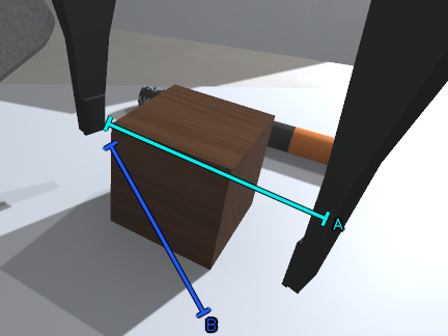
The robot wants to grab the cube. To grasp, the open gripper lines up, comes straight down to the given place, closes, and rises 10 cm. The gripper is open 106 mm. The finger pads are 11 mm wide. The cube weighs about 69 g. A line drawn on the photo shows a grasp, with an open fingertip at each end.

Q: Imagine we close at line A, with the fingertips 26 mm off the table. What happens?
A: It's held firmly, and lifts cleanly.
